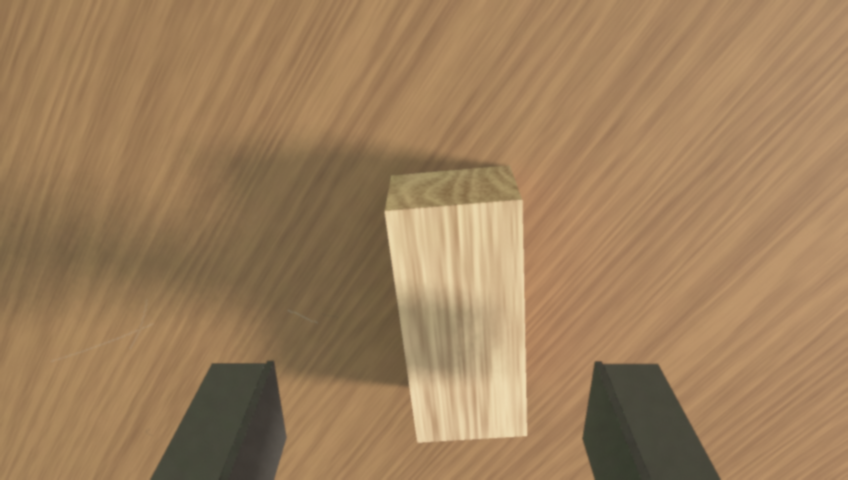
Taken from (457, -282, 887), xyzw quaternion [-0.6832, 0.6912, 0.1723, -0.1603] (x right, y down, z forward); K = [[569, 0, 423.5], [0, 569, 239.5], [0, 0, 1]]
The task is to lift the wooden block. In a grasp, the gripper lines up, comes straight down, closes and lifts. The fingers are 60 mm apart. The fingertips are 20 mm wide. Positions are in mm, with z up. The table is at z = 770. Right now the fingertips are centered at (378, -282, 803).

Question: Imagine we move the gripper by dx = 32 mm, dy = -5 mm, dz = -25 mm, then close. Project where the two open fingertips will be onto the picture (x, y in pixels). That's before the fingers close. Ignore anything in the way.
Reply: (313, 201) and (600, 200)

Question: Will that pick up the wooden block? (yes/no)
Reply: yes

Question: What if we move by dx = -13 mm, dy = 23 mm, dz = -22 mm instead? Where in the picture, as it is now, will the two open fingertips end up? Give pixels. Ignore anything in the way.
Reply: (216, 379) and (464, 379)

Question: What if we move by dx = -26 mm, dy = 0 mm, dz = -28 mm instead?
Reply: (319, 401) and (549, 401)
